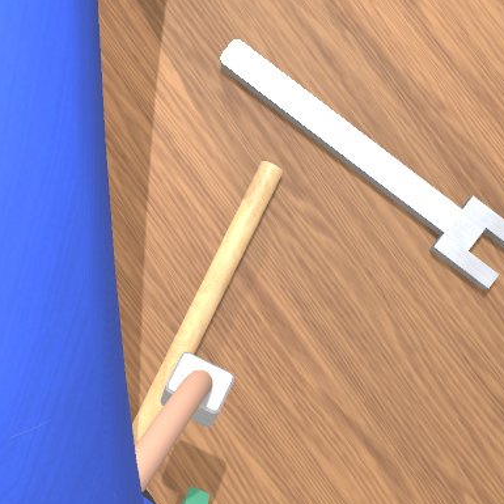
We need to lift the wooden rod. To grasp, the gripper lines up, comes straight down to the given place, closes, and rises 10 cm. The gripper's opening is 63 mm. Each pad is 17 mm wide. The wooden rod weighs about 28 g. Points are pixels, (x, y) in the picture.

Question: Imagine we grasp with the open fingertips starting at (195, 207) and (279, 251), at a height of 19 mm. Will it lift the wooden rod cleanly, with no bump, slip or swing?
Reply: No
